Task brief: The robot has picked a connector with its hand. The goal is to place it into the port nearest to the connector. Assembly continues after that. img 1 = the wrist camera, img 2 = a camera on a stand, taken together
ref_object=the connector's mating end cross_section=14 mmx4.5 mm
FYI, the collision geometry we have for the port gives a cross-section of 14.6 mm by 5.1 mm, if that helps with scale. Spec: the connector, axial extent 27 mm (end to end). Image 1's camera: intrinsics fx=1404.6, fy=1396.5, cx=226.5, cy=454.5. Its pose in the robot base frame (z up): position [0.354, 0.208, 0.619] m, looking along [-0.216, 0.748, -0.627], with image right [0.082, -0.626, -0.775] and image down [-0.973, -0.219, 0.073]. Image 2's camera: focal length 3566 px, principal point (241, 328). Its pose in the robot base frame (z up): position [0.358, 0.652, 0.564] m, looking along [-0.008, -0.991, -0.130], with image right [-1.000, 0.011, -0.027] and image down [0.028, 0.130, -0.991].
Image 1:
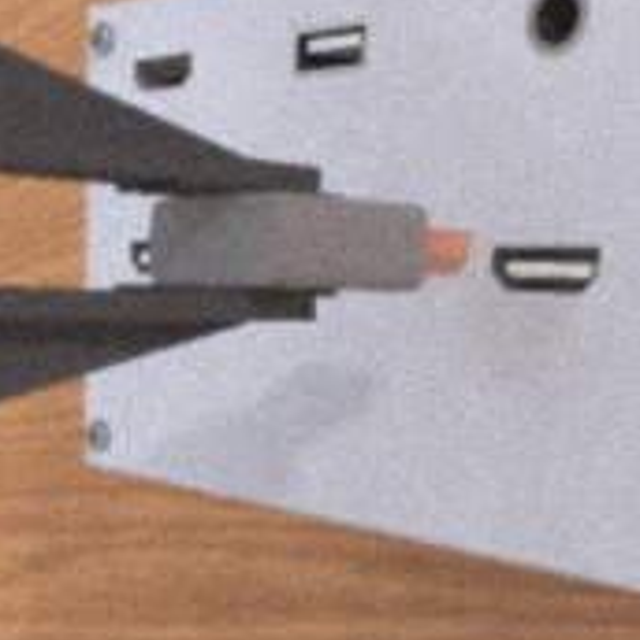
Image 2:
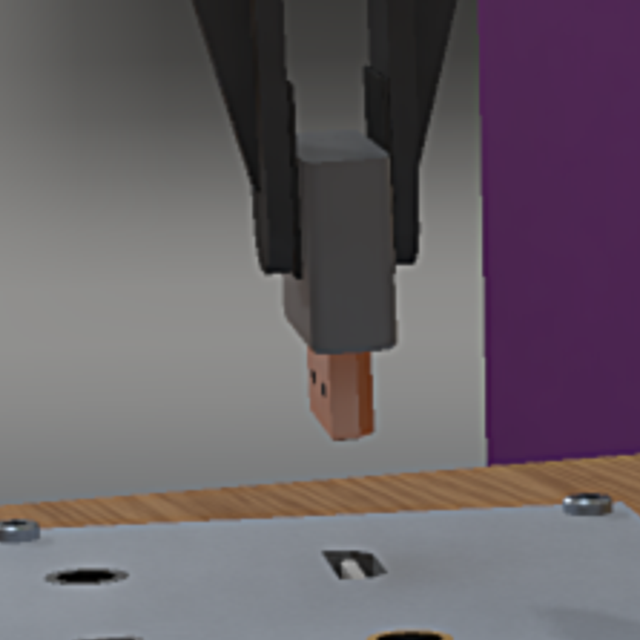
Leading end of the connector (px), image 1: (424, 254)
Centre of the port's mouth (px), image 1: (543, 269)
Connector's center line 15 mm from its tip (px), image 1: (312, 247)
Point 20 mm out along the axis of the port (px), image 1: (416, 267)
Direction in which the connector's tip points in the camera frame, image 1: [0.81, -0.04, 0.58]
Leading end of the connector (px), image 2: (343, 424)
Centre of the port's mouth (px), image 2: (355, 564)
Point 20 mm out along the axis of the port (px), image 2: (350, 363)
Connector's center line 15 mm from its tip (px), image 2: (336, 272)
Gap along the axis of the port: 14.6 mm
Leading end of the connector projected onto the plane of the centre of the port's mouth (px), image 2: (346, 572)
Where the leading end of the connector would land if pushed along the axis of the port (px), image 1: (514, 256)
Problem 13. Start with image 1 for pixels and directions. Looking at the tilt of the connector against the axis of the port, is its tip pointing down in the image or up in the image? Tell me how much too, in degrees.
Down, 1.6 deg
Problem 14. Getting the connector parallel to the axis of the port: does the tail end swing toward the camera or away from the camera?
Toward
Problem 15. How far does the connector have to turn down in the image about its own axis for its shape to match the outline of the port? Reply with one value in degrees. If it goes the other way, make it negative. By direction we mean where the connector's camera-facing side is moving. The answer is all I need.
1.3
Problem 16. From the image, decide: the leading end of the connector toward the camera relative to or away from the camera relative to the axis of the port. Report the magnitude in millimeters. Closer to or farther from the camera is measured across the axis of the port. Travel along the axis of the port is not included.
Away, 4.0 mm
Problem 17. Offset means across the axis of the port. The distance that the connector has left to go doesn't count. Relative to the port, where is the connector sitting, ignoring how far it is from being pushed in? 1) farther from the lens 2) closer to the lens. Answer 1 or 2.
1
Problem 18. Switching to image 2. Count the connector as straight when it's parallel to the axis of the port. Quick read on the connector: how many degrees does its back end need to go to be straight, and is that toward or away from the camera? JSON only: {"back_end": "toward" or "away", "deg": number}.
{"back_end": "away", "deg": 3.6}
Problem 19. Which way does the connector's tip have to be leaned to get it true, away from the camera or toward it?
Toward
